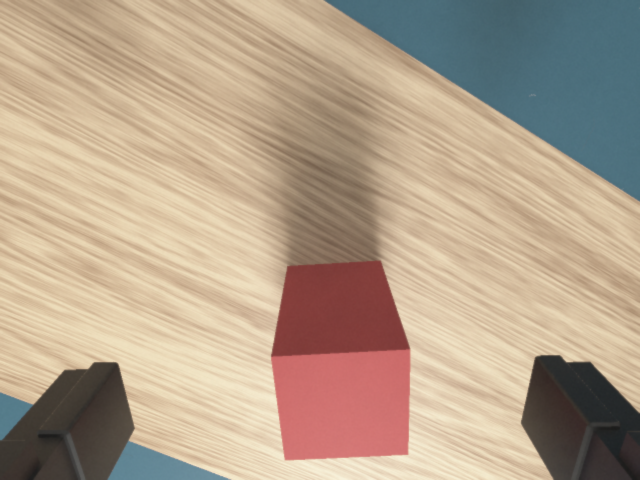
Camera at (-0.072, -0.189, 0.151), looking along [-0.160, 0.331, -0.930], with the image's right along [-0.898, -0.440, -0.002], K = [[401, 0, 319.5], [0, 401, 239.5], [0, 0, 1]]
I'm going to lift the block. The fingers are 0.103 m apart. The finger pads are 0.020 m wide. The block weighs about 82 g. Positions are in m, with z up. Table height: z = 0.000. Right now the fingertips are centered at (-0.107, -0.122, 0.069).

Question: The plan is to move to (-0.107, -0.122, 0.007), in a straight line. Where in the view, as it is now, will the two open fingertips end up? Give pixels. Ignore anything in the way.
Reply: (196, 283) and (452, 279)

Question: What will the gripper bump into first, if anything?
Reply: The block

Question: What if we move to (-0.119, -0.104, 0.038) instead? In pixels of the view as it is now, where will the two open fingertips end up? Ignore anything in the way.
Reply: (186, 379) and (480, 374)

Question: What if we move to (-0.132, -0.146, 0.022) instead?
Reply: (275, 276) and (563, 271)

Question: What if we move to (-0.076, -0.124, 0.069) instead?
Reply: (7, 346) and (427, 340)

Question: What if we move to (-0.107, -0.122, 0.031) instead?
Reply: (177, 316) and (473, 311)

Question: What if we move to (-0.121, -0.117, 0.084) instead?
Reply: (152, 476) and (592, 470)
